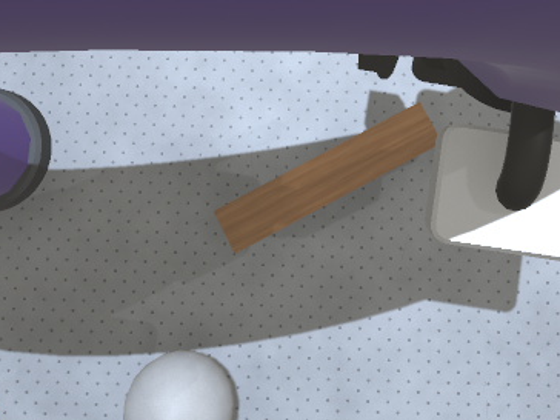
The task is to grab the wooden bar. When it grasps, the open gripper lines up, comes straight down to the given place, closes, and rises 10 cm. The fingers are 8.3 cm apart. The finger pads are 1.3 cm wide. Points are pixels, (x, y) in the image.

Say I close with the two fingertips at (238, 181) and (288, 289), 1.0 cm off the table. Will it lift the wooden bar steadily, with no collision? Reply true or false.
true
